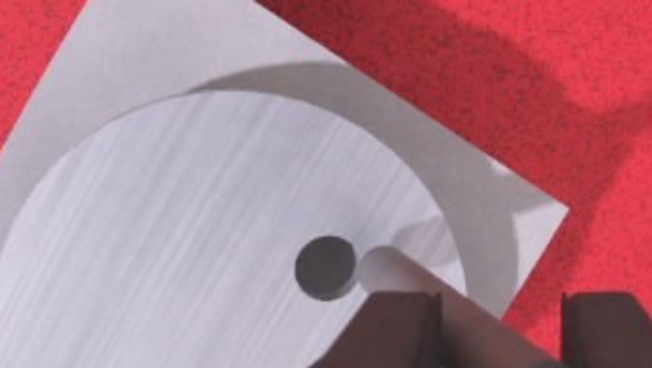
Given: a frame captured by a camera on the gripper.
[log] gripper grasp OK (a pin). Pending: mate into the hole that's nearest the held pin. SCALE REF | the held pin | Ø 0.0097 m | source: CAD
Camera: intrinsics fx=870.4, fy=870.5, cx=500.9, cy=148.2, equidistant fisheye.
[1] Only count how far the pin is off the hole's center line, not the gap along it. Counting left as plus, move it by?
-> 8.6 mm
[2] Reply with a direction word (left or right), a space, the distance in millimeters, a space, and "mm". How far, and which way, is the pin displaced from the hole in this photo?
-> right 8.6 mm
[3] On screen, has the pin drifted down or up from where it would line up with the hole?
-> Up
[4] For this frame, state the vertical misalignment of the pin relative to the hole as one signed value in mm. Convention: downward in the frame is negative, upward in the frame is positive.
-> +0.9 mm
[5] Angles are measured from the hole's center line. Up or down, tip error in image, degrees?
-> Down 4°
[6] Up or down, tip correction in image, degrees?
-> Up 4°
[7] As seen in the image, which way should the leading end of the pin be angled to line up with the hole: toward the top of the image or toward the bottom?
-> top
